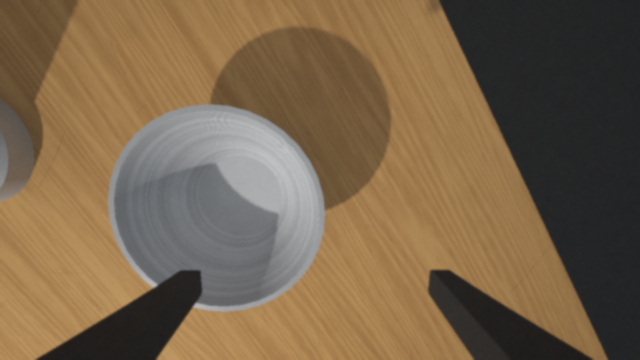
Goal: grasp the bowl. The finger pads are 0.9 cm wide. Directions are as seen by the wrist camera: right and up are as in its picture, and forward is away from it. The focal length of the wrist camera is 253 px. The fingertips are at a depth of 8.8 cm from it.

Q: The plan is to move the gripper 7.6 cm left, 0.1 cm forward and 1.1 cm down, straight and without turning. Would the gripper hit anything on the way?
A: No.

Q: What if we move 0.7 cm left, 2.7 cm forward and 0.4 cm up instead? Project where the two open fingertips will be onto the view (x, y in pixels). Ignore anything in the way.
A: (212, 249) and (387, 249)

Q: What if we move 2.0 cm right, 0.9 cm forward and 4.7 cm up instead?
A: (265, 148) and (471, 149)

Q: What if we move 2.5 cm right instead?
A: (274, 281) and (500, 280)

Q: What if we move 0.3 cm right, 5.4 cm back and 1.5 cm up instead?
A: (31, 330) and (623, 327)

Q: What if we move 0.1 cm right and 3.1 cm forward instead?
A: (235, 254) and (403, 254)

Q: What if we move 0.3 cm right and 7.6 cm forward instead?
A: (261, 234) and (383, 234)

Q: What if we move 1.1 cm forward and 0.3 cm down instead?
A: (215, 277) and (416, 276)

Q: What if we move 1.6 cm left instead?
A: (155, 281) and (383, 280)
